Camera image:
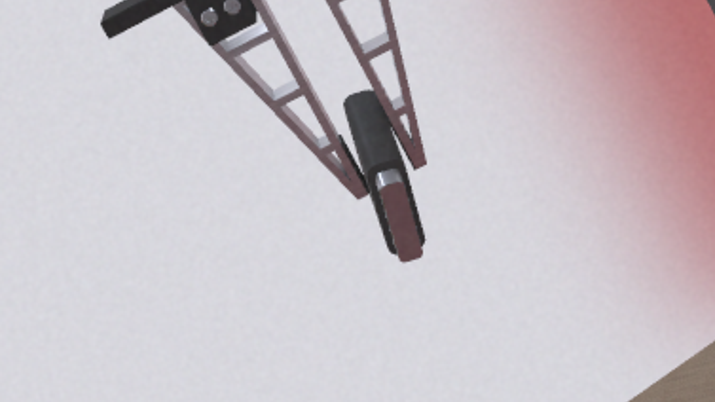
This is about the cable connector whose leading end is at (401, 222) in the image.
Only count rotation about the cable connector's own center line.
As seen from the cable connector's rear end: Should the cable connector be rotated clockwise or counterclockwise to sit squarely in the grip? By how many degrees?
clockwise, 11 degrees

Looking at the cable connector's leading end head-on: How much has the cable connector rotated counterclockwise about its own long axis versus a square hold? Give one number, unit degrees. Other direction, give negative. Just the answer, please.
-11
